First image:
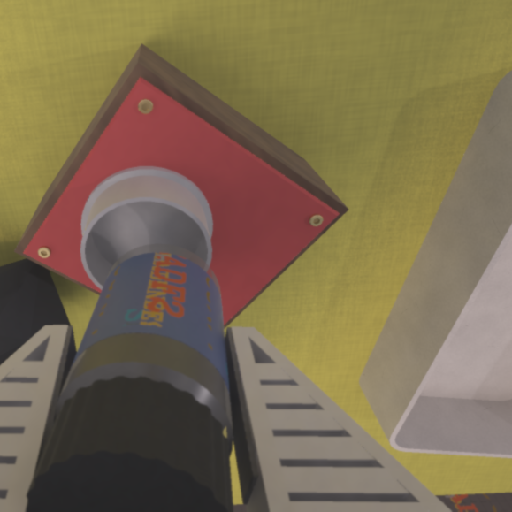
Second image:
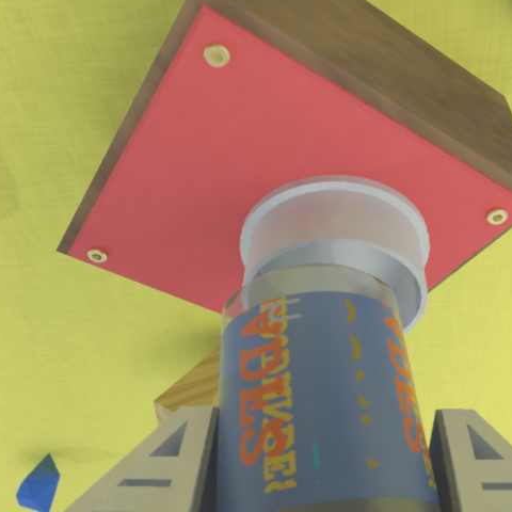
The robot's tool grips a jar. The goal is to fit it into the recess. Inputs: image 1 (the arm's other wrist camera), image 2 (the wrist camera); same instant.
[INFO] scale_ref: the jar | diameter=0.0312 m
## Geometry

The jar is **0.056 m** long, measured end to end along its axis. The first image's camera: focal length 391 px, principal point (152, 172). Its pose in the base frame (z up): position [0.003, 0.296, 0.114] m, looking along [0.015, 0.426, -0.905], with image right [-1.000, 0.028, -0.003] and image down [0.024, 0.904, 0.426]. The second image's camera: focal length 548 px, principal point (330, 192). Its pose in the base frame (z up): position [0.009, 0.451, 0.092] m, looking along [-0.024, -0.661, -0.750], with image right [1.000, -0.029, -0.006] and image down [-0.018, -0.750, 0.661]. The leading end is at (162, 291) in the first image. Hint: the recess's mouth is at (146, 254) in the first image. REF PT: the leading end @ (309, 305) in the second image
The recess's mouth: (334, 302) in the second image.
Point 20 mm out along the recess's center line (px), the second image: (334, 397)
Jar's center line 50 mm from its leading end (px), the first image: (133, 486)
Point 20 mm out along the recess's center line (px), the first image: (144, 307)
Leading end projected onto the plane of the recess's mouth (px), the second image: (310, 278)
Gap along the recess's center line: 6 mm

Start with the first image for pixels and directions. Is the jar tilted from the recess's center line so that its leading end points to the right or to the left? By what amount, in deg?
Right, 6.4°

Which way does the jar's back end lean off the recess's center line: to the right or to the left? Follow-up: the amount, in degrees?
Left, 6.4°
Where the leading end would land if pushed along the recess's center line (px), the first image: (162, 275)
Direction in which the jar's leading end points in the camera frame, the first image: [0.11, -0.31, 0.94]

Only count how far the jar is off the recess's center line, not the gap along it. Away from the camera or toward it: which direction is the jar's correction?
Toward the camera.

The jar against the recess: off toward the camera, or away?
away

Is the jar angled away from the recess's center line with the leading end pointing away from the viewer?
Yes

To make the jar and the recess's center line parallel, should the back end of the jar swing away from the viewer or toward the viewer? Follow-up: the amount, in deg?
Away, 7.2°
